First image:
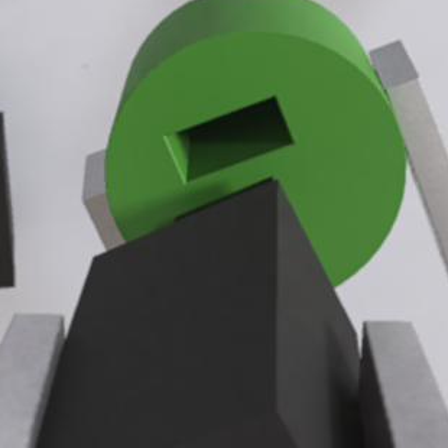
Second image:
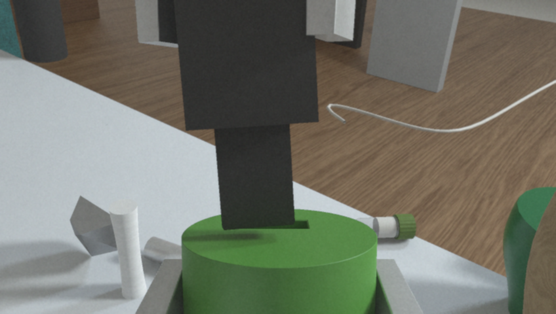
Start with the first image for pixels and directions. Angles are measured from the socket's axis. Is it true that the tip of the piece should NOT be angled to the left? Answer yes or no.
no
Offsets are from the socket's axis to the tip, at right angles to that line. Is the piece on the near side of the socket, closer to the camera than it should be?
No
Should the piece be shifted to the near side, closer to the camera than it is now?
Yes
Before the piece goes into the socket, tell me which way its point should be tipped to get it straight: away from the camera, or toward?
Away
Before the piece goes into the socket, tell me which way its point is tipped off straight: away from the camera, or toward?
Toward
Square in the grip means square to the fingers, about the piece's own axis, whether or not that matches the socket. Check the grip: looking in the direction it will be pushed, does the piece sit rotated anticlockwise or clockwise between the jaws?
It sits rotated anticlockwise between the jaws.
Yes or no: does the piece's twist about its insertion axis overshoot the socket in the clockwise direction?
No
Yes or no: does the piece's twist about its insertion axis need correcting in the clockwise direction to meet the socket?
Yes
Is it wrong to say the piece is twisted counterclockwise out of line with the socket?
No
